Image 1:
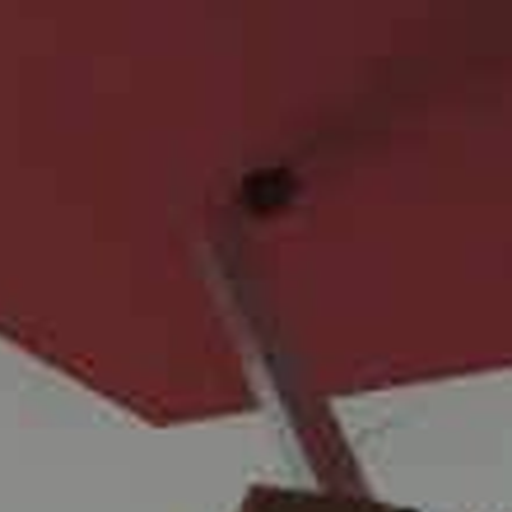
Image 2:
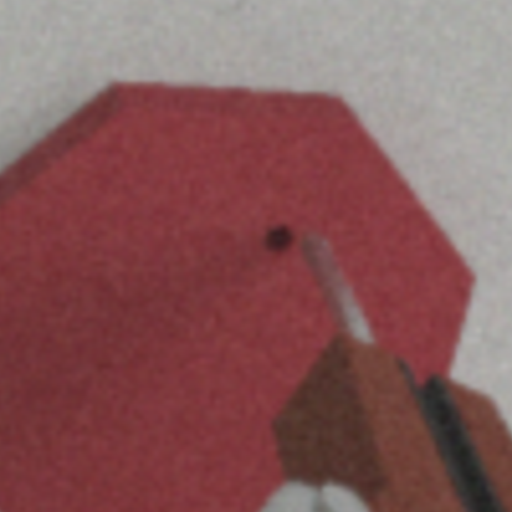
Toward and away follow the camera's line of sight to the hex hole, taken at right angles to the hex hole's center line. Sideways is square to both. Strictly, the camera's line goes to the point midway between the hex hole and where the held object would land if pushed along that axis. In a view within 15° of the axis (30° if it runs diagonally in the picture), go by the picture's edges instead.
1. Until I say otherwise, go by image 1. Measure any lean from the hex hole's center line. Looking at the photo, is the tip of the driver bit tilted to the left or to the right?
To the left.
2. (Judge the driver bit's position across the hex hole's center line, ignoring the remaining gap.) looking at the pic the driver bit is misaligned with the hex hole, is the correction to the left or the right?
to the right
